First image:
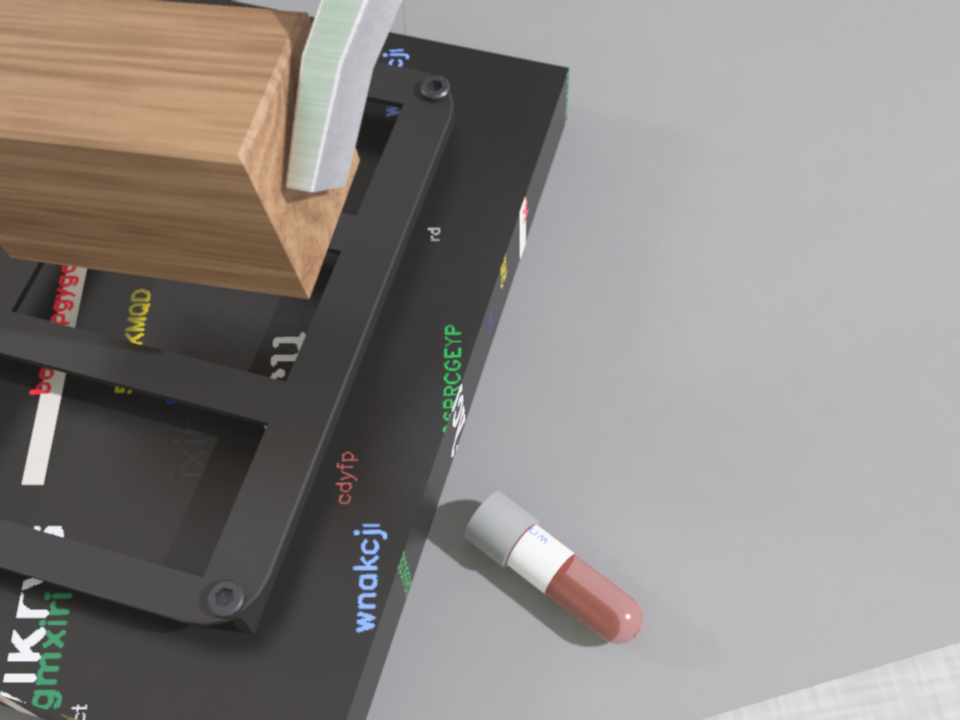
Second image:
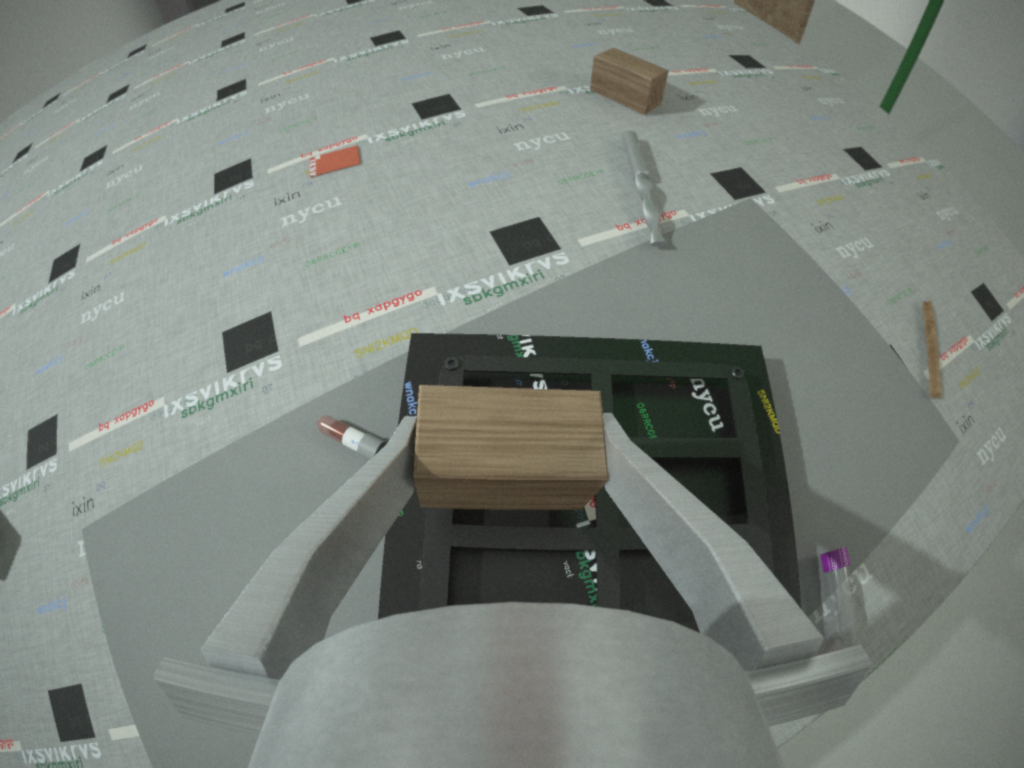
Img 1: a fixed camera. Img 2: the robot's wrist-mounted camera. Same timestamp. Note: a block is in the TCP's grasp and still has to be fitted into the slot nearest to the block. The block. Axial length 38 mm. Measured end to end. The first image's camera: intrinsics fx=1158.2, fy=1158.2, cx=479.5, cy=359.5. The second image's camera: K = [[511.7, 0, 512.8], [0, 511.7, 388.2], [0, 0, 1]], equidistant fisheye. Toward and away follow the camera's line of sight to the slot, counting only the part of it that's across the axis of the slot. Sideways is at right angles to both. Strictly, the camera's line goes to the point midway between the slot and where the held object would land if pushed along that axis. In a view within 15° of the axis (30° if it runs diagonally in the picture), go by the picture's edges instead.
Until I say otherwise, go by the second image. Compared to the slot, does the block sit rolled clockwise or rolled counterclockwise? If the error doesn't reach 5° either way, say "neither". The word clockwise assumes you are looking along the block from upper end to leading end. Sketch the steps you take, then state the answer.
Across its leading end, its midline runs from [425, 468] to [576, 471]
Matched to the slot, that would run from [425, 464] to [576, 474]
So it's rolled about 3° counterclockwise
Answer: neither
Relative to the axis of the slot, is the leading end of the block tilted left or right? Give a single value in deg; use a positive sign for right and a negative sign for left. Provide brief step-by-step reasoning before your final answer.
Leading end at [501, 470]
30 mm back along its center line: [510, 440]
If it were straight, that would be at [500, 441]
The difference has a component of 10.0 px right
At about 3.14 px/mm, that's 10.0 / 3.14 = 3.2 mm
Its upper end leans asin(3.2 / 30) = 6° that way, so its leading end points left
Answer: -6
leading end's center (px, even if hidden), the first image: [187, 212]
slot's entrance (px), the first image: [177, 280]
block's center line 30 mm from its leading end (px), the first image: [121, 99]
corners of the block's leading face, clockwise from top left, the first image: [81, 136], [354, 166], [307, 296], [20, 257]
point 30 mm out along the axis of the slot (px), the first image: [135, 191]
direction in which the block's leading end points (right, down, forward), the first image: [0.14, 0.49, 0.86]
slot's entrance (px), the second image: [525, 490]
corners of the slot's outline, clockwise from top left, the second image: [456, 452], [594, 456], [596, 527], [451, 524]
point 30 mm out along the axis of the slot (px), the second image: [527, 468]
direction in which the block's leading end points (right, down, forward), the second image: [-0.11, 0.46, 0.88]
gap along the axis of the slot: 26.9 mm
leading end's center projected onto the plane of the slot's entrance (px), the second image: [502, 490]
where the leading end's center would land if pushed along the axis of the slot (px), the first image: [220, 290]
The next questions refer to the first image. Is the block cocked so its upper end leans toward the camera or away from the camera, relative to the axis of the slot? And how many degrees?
away, 4°
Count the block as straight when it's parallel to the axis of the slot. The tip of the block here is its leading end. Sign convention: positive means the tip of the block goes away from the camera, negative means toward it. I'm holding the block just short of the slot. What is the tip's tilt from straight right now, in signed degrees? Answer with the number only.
-4
